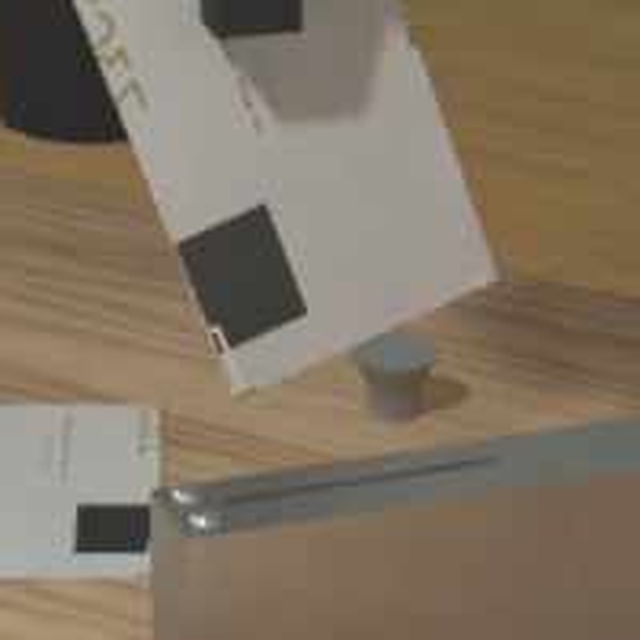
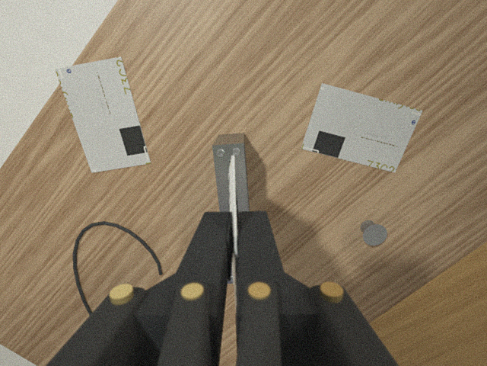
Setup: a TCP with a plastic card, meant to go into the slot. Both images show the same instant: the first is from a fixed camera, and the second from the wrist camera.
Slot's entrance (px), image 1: (364, 480)
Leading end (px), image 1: (367, 339)
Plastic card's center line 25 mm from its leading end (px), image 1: (323, 221)
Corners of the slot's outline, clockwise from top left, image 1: (223, 498), (496, 456), (502, 462), (228, 505)
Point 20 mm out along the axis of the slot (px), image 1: (367, 384)
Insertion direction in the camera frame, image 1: [-0.01, 0.89, 0.46]
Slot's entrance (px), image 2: (234, 198)
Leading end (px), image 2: (230, 215)
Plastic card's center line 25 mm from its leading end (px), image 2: (231, 219)
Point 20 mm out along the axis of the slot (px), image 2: (233, 209)
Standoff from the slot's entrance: 30.0 mm
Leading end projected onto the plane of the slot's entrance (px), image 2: (232, 197)
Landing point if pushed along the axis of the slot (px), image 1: (363, 484)
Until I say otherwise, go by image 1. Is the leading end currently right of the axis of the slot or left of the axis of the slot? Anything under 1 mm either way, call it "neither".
neither
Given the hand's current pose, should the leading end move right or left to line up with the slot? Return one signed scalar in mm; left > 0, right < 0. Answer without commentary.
-0.3
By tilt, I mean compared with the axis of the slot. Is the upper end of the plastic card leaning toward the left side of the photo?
Yes
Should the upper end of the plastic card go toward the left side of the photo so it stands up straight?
No
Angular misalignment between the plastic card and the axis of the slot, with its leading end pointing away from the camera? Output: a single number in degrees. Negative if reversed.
2
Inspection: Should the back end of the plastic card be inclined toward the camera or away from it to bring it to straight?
The back end should be inclined 2° away from the camera.
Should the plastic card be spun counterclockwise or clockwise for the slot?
Counterclockwise
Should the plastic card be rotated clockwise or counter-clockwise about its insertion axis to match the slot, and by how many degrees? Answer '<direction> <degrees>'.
counter-clockwise 3
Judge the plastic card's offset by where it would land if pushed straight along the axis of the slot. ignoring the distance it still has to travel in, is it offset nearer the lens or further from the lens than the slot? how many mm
nearer the lens, 1.7 mm
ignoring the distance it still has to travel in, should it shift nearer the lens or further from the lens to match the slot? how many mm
further from the lens, 1.7 mm
